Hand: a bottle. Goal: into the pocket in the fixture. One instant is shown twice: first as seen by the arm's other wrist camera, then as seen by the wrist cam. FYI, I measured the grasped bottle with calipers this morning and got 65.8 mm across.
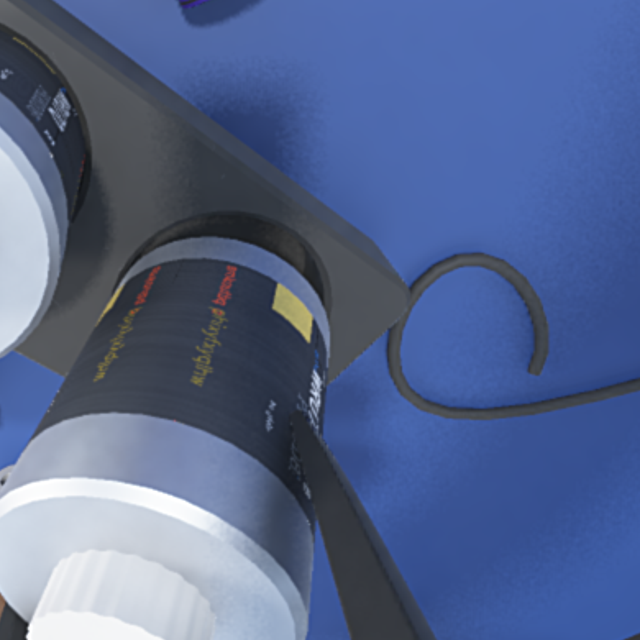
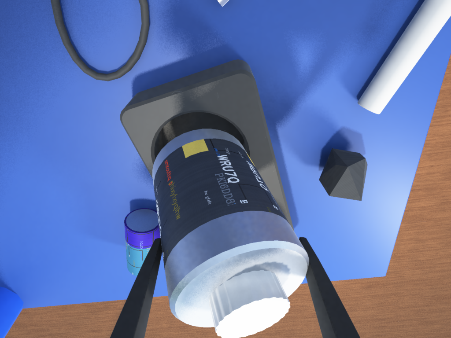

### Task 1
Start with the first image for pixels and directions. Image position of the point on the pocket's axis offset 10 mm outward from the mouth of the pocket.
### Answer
x=224, y=332
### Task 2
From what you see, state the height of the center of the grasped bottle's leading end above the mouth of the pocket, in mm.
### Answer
11.7 mm
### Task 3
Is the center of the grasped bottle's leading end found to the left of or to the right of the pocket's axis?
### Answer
left
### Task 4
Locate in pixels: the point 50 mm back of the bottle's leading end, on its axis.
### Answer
x=180, y=449
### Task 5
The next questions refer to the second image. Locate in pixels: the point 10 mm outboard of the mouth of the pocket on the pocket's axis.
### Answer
x=199, y=164
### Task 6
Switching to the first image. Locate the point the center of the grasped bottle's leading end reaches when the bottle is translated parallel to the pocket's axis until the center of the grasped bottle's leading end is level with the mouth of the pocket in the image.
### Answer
x=214, y=311
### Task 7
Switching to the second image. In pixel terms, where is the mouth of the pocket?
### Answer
x=200, y=157
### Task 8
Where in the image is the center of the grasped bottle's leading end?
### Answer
x=200, y=168
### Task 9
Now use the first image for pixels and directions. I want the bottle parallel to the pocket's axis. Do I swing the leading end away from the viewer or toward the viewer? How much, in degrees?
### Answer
0 degrees
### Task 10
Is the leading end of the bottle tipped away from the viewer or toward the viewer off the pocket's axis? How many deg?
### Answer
0 degrees
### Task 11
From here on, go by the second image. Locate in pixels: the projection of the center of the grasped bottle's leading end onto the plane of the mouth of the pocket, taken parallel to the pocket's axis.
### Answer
x=201, y=160
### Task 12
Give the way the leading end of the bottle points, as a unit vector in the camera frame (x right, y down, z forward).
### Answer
[-0.28, -0.61, 0.74]
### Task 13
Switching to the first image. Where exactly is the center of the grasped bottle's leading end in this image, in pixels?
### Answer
x=218, y=330
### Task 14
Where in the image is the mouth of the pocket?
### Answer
x=220, y=315
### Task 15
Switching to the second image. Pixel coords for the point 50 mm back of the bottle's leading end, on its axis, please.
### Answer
x=220, y=223
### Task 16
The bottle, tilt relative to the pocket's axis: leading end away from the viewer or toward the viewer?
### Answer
toward
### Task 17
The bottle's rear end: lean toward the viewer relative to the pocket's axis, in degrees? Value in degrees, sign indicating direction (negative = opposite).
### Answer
-4
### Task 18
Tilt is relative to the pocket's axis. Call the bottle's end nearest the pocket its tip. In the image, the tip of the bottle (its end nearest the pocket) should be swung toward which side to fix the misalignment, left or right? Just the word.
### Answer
right
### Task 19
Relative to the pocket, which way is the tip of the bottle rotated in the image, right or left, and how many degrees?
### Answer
Left, 16 degrees
